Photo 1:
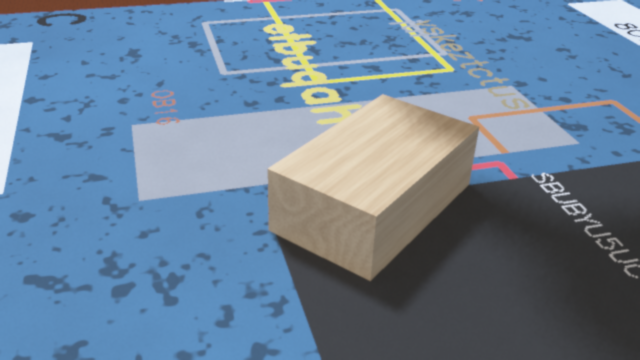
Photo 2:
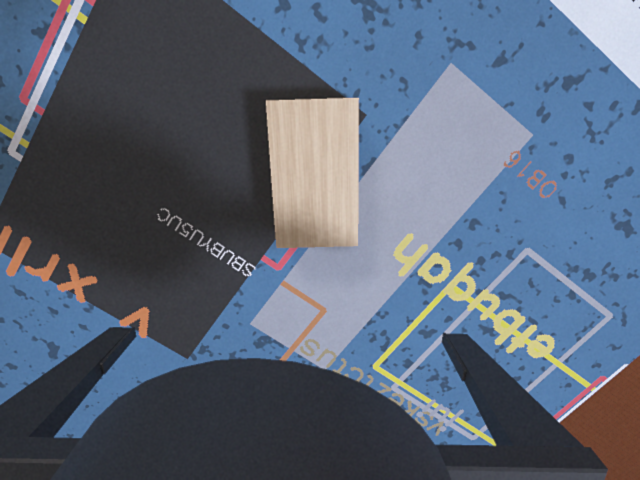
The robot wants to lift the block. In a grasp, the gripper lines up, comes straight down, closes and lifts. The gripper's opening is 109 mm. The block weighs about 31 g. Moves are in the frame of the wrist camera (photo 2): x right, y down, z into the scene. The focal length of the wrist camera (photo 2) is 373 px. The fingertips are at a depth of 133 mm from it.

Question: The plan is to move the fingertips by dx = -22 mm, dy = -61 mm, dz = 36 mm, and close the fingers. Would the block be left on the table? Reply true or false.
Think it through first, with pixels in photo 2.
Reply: Open fingertips: (126, 176) and (367, 181)
Their height above the table: 11 mm
Way in: clear.
The fingers overlap it by 11 mm from their tips.
Width at the pads: 36 mm
Once gripped, the pads press on it head-on.
Weight: about 31 g
Center of mass: (315, 173), 3 mm horizontally from the middle of where it's gripped
The pads can hold that.
Answer: false
